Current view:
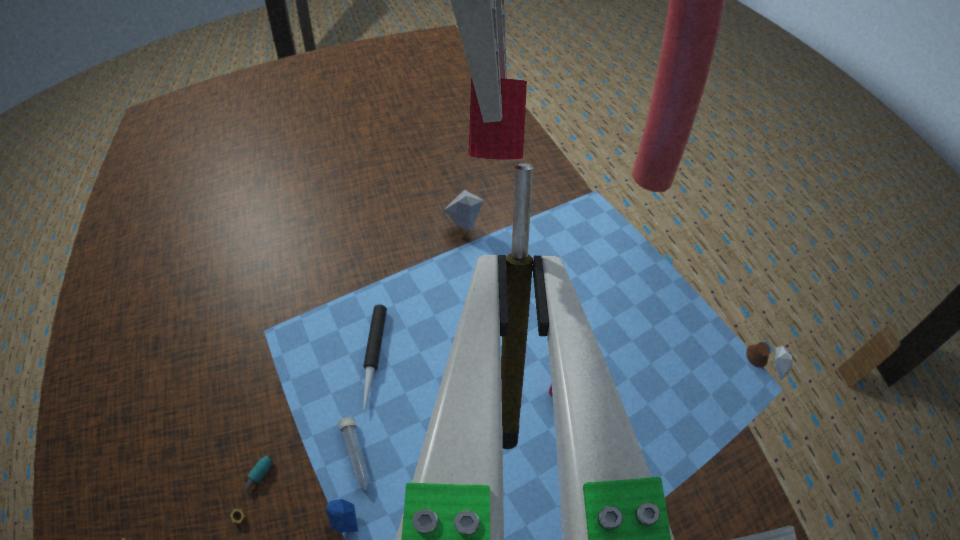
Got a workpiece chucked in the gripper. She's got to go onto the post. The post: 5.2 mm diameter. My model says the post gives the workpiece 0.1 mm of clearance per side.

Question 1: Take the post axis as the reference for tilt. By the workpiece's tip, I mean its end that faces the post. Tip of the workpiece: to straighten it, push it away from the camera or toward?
Away
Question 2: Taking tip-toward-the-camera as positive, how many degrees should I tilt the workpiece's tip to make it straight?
-7.8 degrees
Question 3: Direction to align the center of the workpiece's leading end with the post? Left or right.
Right
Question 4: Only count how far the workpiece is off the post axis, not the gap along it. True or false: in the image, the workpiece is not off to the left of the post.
False
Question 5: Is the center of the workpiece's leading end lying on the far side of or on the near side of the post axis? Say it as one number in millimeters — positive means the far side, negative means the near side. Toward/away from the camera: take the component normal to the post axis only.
-1.5
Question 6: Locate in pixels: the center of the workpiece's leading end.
(495, 156)
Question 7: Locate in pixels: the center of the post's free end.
(524, 164)
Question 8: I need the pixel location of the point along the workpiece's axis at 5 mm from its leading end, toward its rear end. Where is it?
(496, 138)
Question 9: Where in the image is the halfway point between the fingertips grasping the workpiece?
(496, 114)
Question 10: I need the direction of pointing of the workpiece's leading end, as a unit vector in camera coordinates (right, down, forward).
[-0.04, 0.93, 0.35]
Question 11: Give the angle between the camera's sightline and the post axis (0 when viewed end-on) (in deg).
74.6
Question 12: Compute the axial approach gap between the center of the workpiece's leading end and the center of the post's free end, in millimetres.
2.7
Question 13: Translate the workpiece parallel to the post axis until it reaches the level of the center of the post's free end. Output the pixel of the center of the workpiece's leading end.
(495, 165)
